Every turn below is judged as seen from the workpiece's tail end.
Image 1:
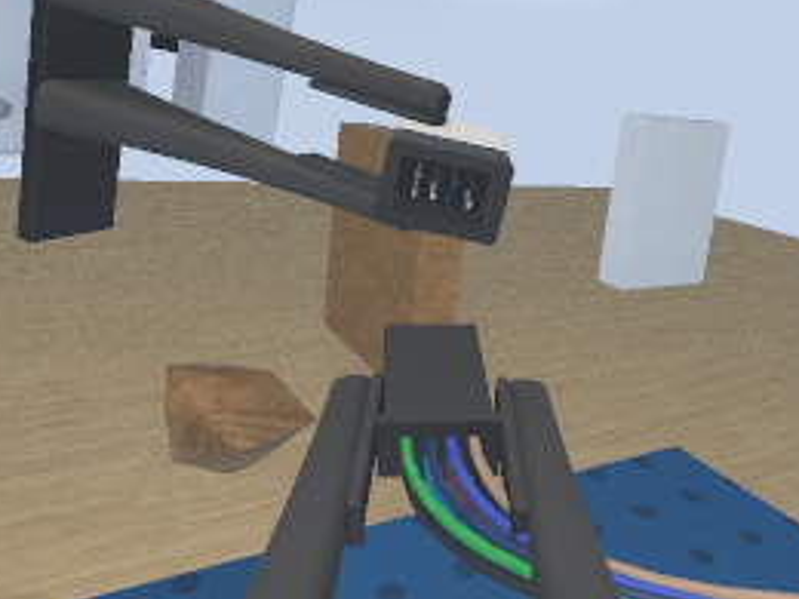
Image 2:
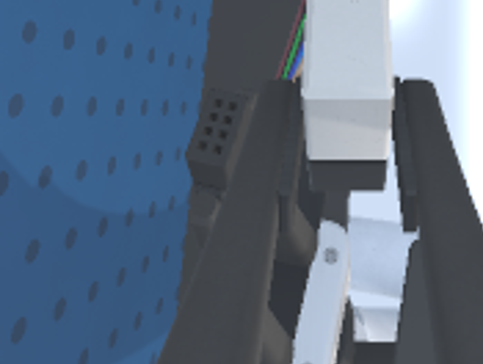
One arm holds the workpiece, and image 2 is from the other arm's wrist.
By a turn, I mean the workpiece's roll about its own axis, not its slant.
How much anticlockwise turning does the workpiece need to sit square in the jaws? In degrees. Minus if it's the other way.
0
